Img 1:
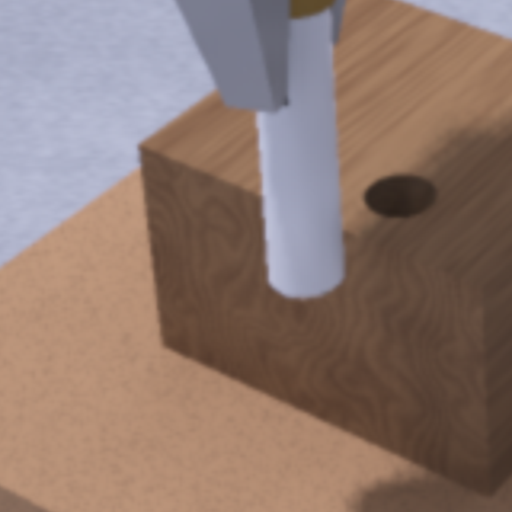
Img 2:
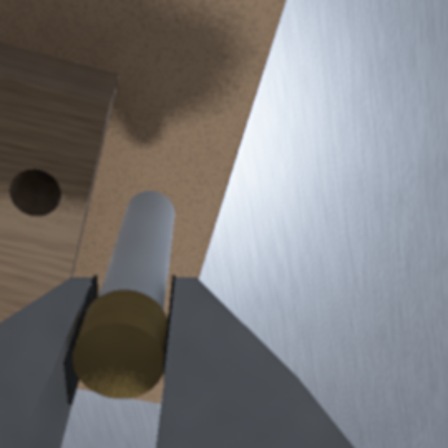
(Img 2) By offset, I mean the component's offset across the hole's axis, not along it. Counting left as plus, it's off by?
-30.9 mm
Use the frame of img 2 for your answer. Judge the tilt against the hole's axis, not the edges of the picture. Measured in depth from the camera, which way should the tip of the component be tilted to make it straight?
Away from the camera
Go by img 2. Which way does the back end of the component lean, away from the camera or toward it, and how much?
Away from the camera, 2 degrees.
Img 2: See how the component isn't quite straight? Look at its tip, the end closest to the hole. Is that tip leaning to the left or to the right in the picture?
Right
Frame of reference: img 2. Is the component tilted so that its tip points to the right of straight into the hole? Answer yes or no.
yes
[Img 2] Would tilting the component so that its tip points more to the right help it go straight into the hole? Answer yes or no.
no
